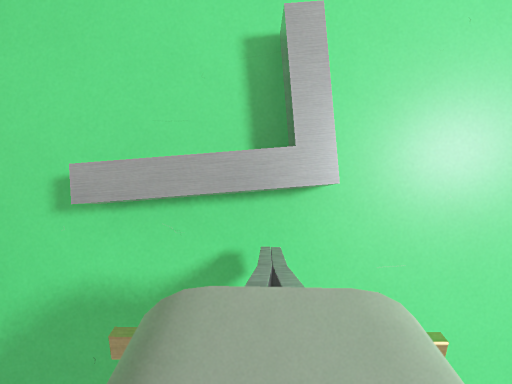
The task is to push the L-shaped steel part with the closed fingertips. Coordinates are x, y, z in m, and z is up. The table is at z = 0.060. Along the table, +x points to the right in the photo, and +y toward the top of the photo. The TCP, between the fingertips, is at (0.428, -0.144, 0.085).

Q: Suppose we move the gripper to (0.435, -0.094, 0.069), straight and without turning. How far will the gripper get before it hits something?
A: About 0.036 m
